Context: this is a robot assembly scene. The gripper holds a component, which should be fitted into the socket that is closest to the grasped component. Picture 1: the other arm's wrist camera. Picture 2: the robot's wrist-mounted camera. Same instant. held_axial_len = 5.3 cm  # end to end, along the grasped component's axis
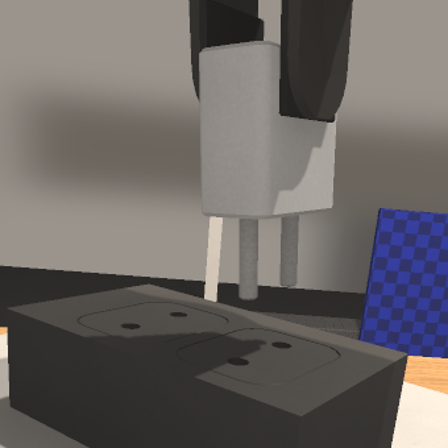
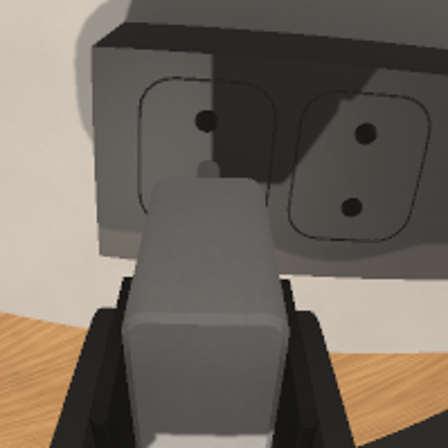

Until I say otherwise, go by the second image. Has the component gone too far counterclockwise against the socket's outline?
Yes
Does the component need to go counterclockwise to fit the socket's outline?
No
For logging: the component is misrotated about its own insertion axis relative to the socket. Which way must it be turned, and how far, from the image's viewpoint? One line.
clockwise 2 degrees
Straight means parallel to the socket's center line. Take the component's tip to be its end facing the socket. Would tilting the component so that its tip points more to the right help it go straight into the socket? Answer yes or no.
yes
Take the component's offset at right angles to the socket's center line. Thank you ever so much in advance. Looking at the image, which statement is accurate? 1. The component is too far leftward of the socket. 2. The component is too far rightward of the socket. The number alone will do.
2
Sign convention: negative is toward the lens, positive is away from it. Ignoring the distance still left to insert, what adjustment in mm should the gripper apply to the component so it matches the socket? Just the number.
-4.2
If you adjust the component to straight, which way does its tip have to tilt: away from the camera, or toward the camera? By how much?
Toward the camera, 2 degrees
